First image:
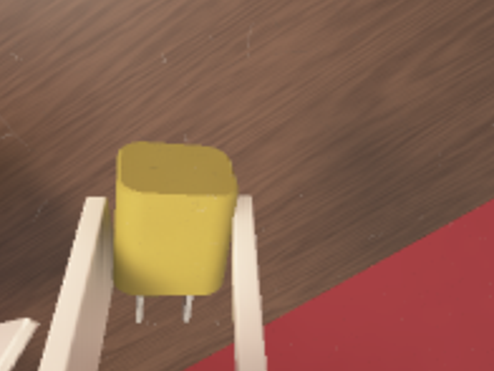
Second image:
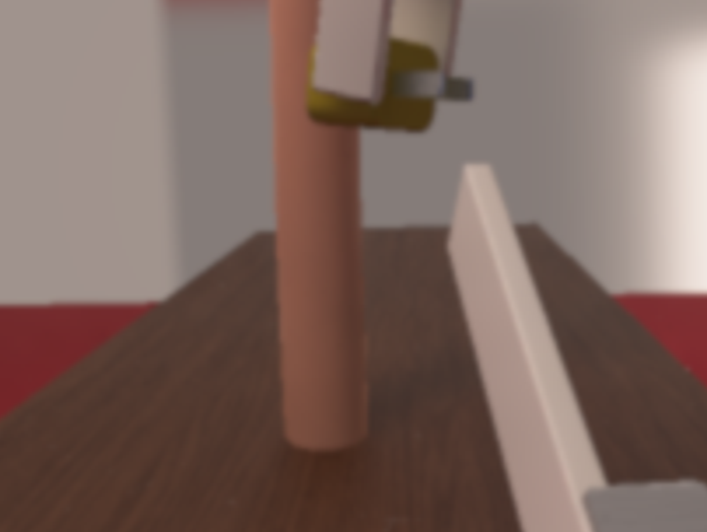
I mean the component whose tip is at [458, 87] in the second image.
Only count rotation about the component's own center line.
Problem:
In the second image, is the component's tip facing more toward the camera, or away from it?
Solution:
Toward

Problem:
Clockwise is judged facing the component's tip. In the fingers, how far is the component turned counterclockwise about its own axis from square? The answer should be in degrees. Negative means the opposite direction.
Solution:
-7.0

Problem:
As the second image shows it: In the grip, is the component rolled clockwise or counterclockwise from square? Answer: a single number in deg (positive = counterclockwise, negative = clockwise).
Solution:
-7.0
